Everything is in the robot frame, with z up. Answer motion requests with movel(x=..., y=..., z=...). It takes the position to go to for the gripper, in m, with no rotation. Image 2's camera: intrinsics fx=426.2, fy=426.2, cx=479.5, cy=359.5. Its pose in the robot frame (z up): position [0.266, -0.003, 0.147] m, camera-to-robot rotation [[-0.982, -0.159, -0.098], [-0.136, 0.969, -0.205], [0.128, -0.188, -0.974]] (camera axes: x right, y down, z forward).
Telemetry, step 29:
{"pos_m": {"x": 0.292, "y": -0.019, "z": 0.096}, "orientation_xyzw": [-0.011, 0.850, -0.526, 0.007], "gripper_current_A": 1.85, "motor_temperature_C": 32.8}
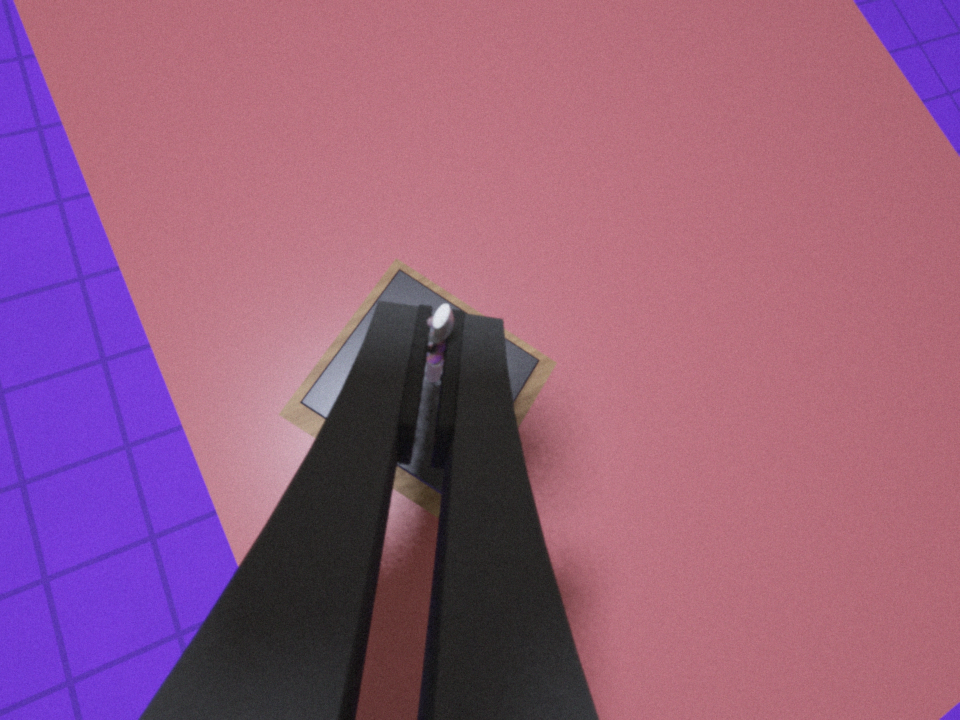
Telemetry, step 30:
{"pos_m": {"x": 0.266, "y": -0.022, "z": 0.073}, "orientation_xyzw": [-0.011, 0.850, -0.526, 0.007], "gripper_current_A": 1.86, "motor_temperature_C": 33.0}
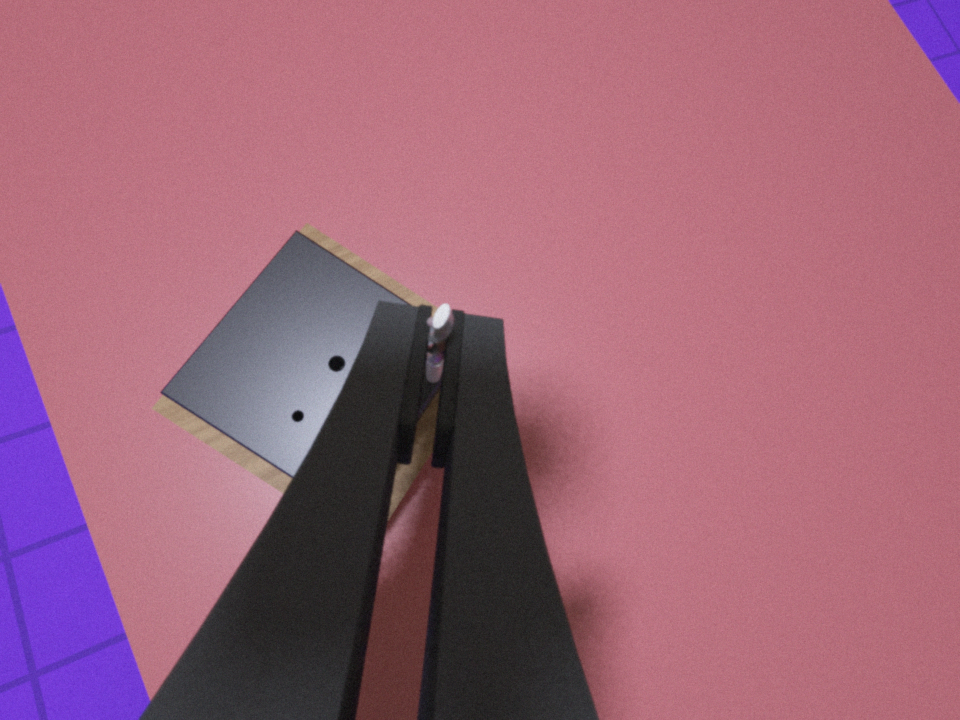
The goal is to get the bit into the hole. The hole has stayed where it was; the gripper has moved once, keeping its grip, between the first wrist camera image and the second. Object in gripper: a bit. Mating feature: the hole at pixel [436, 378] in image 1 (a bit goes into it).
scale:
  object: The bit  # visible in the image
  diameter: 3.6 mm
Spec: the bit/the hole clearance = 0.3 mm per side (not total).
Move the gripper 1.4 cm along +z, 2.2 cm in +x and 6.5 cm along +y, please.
movel(x=0.288, y=0.043, z=0.087)
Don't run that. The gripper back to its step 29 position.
movel(x=0.292, y=-0.019, z=0.096)
